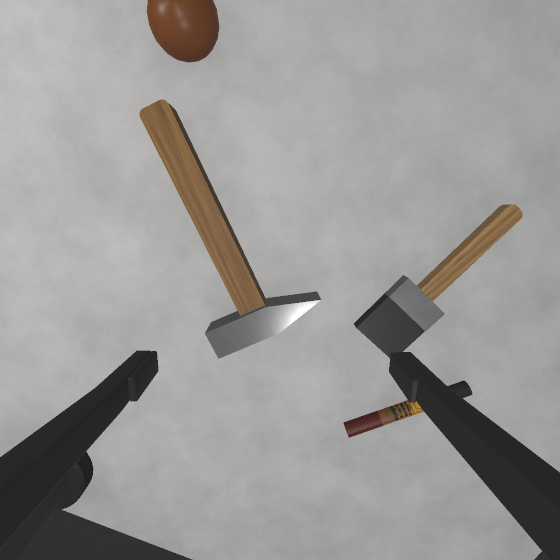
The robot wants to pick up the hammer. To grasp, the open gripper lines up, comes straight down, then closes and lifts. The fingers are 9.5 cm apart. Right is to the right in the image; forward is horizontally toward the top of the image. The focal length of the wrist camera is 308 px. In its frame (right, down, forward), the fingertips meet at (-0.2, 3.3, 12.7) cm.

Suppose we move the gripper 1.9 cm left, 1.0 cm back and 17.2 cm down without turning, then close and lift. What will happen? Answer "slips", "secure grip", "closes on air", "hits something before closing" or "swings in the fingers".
swings in the fingers
